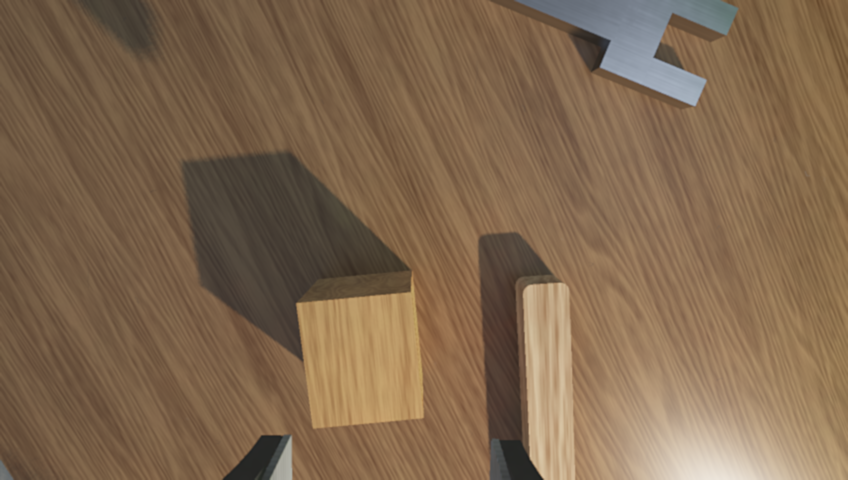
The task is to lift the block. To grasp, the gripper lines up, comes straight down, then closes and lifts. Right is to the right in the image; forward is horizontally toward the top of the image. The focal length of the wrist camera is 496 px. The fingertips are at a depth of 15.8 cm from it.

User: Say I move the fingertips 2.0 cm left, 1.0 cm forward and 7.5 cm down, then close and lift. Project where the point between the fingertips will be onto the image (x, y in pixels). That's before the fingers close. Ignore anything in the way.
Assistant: [356, 346]

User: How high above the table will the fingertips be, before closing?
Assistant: 3.6 cm

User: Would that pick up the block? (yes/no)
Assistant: yes

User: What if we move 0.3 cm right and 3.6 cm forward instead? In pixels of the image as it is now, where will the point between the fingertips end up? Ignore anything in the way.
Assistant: [400, 350]

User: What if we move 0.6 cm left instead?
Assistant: [370, 458]
